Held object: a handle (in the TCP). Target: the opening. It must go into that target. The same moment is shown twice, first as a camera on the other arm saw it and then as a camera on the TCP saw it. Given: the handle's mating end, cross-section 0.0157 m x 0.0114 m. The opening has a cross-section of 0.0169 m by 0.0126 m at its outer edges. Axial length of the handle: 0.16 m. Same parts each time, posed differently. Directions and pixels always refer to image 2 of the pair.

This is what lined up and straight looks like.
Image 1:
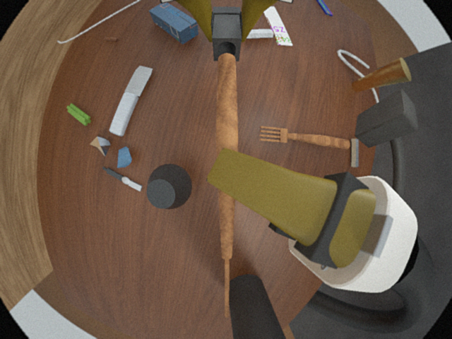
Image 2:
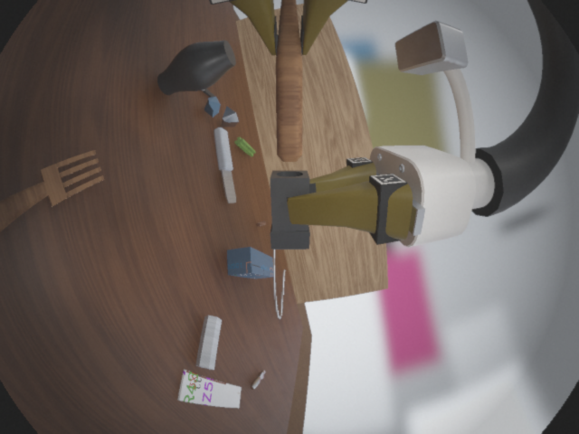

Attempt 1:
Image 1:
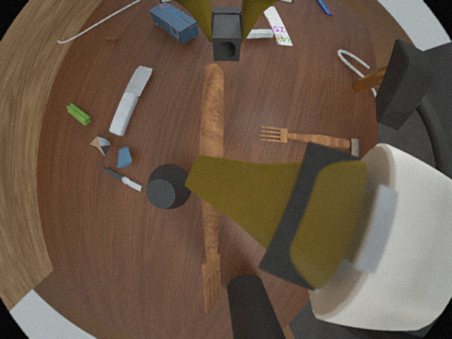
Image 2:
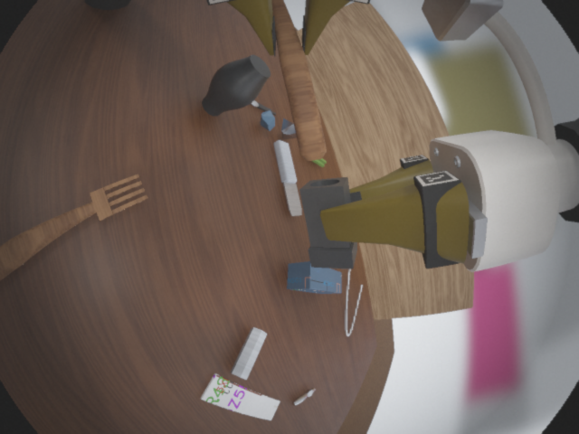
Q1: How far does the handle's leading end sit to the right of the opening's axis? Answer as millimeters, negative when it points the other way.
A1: -3

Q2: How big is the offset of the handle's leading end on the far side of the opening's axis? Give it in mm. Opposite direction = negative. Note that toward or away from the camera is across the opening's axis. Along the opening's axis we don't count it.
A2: 10

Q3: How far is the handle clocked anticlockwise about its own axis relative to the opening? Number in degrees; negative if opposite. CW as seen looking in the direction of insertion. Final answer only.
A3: 23

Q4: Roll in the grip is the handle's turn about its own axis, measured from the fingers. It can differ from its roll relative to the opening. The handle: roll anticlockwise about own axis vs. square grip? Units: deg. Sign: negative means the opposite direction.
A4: -1

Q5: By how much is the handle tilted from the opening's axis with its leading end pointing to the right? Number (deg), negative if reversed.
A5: 0
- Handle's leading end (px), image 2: [314, 159]
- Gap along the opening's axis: 13 mm

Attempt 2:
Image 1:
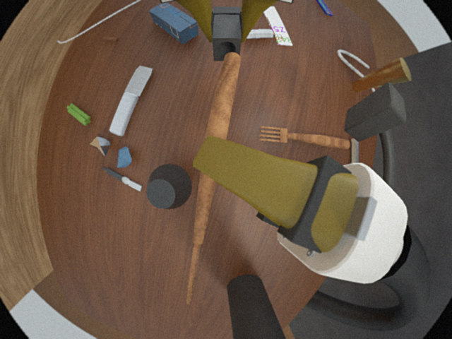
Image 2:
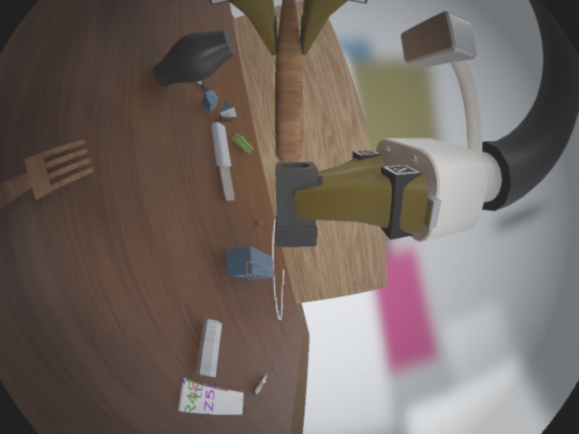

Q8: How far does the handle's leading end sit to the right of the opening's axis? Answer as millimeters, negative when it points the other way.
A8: -4

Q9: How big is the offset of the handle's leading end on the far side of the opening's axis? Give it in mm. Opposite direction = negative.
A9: -5

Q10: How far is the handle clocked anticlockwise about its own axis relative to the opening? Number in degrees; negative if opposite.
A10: -1

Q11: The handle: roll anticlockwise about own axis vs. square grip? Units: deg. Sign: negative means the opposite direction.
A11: 0

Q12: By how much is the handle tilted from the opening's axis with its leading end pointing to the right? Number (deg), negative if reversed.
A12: 0
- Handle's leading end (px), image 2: [289, 161]
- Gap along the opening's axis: 3 mm

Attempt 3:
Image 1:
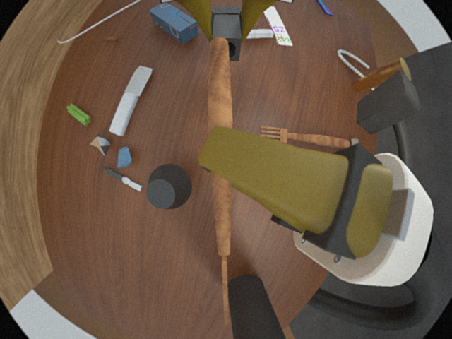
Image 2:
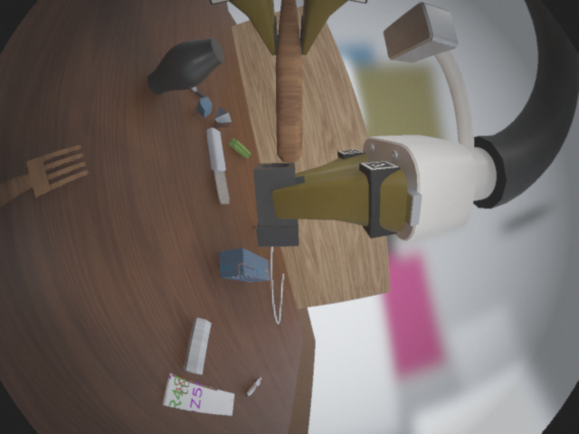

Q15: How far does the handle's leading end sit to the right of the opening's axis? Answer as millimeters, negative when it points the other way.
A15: 9

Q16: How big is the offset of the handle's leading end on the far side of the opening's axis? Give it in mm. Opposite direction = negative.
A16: 5

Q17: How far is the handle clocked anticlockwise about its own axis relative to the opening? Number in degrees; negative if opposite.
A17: 0

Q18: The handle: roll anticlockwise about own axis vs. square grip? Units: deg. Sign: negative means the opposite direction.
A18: 0

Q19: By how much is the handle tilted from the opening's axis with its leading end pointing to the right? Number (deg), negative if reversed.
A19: -1
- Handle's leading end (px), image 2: [289, 160]
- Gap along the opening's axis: 2 mm
